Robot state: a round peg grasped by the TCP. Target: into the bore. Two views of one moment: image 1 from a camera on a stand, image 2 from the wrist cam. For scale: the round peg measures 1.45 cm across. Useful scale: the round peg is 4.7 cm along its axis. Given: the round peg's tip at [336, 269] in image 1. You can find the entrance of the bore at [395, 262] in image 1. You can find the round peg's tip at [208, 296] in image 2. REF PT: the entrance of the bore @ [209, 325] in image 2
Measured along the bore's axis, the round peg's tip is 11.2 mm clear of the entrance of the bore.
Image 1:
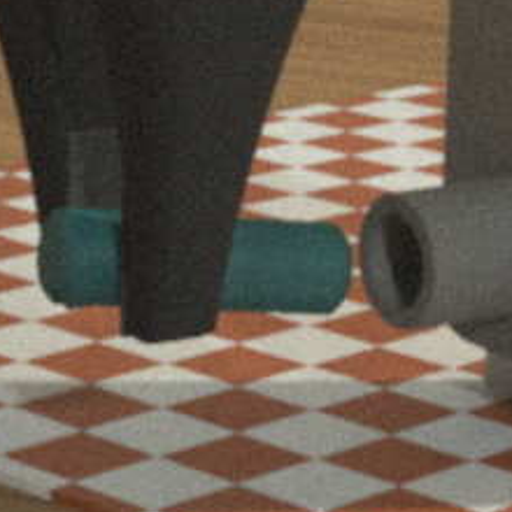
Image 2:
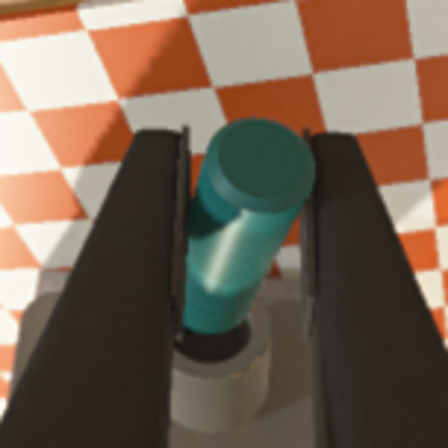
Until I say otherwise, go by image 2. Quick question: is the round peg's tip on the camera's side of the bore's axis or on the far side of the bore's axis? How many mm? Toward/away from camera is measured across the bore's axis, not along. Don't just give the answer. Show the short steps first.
Image 2: tip at [208, 296], bore at [209, 325]
Image 1: tip at [336, 269], bore at [395, 262]
Let g be the gap along the axis, d the offset away from image 2's camera, and s the offset to the right in image 2
s ≈ 0.0 mm
In image 2 it looks 5.0 mm out along the axis: 0.47 g + 0.88 d = 5.0
In image 1 it looks 9.2 mm out along the axis: 0.83 g + 0.14 d + 0.54 s = 9.2
Solving: g = 11.1 mm, d = -0.3 mm
Answer: camera's side, 0.3 mm

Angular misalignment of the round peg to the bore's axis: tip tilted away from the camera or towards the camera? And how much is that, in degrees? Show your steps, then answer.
Tip at [208, 296]
30 mm back along its center line: [239, 218]
If it were straight, that would be at [203, 193]
The difference has a component of 23.6 px towards the camera
At about 5.65 px/mm, that's 23.6 / 5.65 = 4.2 mm
Its rear end leans asin(4.2 / 30) = 8° that way, so its tip points away from the camera
Answer: away, 8°

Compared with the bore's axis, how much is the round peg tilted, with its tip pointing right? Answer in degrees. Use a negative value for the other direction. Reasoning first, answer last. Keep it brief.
Tip at [208, 296]
30 mm back along its center line: [239, 218]
If it were straight, that would be at [203, 193]
The difference has a component of 34.4 px right
At about 6.98 px/mm, that's 34.4 / 6.98 = 4.9 mm
Its rear end leans asin(4.9 / 30) = 9° that way, so its tip points left
Answer: -9
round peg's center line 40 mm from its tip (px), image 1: [94, 257]
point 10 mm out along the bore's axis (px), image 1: [343, 269]
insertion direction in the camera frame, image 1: [0.81, -0.09, 0.58]
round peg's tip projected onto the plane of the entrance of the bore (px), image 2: [209, 327]
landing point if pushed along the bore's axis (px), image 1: [395, 260]

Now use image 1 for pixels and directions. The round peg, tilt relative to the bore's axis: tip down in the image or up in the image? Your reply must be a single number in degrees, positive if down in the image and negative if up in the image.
10
